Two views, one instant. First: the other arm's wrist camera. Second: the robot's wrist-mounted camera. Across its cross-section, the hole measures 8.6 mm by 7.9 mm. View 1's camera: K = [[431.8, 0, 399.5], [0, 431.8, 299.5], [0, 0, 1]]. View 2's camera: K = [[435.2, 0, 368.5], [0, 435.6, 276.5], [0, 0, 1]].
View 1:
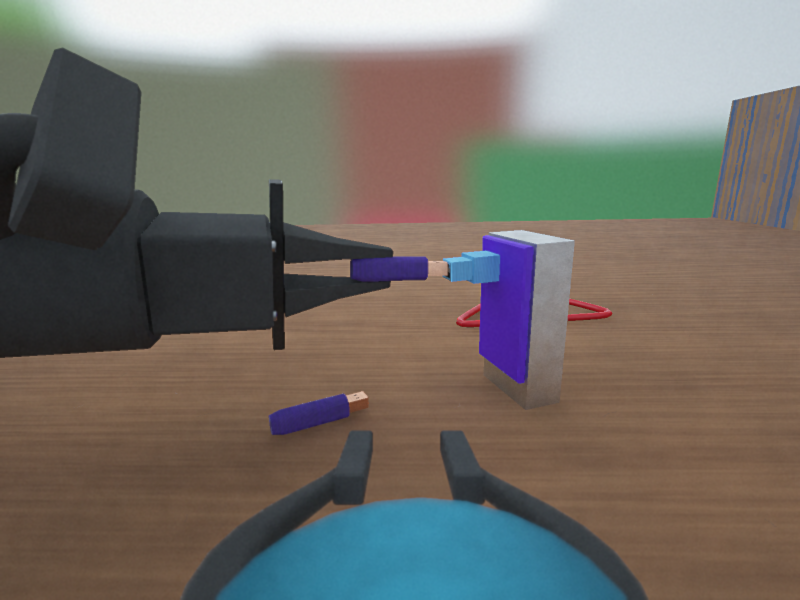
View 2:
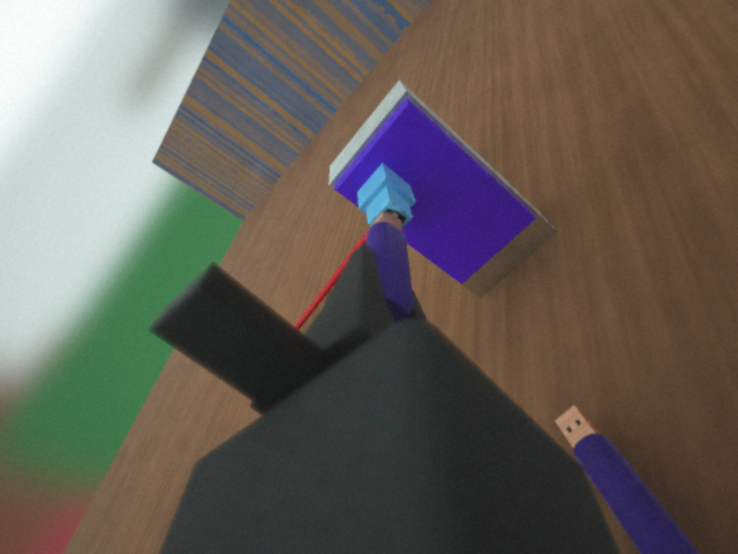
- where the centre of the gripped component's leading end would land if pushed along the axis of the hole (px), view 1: [445, 268]
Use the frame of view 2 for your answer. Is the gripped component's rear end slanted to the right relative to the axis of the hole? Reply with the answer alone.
no
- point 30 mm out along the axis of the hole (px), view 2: [399, 266]
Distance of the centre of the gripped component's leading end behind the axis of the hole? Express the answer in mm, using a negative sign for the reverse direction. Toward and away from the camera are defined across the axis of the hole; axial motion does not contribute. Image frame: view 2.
0
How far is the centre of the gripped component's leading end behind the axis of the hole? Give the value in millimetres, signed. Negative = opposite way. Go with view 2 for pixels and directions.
0
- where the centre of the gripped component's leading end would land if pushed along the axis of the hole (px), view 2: [385, 222]
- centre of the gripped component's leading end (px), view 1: [445, 268]
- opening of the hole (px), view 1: [446, 270]
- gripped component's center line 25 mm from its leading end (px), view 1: [403, 268]
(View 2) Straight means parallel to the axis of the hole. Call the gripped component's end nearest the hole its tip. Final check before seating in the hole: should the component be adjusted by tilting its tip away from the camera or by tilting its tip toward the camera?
It should be adjusted by tilting its tip 3° toward the camera.
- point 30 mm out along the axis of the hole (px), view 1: [396, 275]
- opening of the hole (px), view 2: [390, 220]
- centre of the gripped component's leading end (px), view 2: [385, 222]
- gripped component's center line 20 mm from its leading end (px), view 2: [386, 249]
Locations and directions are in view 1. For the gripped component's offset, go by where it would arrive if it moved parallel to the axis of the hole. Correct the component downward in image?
Yes
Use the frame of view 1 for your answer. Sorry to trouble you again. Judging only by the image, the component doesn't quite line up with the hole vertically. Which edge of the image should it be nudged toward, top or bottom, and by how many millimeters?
Bottom, 1 mm
